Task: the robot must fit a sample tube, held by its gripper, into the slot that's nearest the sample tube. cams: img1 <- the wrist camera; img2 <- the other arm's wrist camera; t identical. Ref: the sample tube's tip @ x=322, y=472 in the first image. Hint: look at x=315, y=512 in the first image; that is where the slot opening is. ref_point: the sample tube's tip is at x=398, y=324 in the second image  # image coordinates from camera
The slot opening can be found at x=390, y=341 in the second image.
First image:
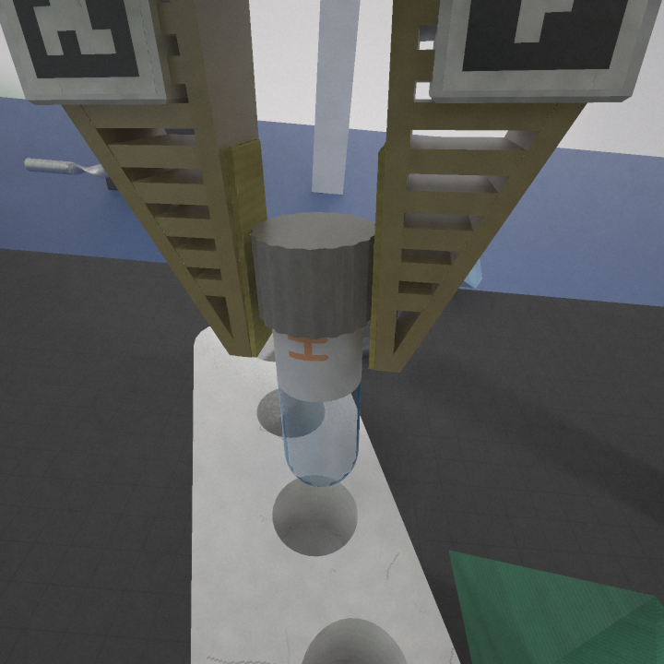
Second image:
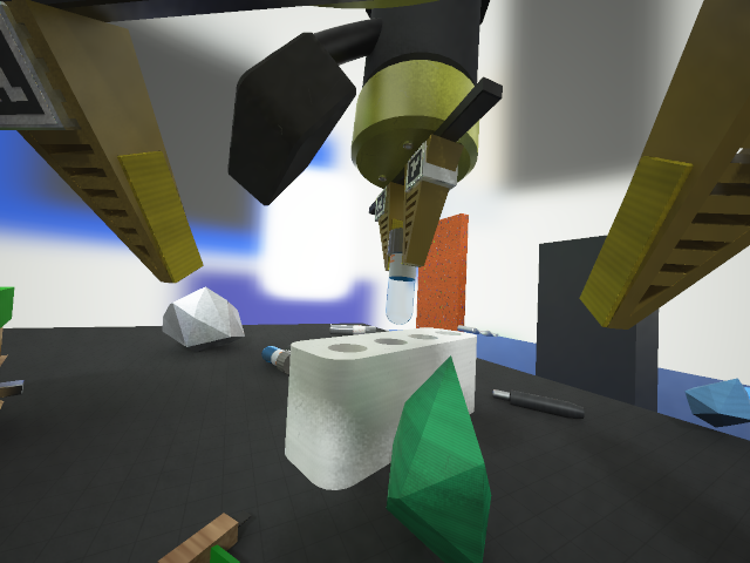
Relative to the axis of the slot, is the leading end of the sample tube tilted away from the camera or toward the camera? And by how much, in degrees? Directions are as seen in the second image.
toward, 7 degrees
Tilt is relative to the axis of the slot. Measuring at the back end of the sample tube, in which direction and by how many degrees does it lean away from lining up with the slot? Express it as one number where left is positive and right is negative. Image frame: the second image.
-2°
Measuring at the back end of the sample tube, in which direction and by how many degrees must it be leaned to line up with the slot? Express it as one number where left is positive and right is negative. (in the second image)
+2°
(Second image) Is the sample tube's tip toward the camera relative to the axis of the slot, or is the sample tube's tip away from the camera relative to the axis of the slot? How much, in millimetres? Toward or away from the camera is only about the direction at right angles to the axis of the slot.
away, 1.3 mm
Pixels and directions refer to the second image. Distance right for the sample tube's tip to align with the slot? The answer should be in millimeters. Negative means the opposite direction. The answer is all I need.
-3.3
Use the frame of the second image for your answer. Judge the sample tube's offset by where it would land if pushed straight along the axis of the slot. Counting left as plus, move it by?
3.3 mm
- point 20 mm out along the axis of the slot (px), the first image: x=321, y=448
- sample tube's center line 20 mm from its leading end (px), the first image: x=319, y=391
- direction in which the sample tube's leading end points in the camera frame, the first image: [0.01, 0.86, 0.51]
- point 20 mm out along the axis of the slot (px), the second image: x=392, y=301
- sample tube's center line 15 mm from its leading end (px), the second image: x=400, y=295
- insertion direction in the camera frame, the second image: [-0.05, 1.00, -0.03]
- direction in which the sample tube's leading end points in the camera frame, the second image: [-0.10, 0.98, -0.16]
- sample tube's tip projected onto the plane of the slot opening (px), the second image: x=397, y=341
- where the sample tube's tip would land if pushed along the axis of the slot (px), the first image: x=319, y=496
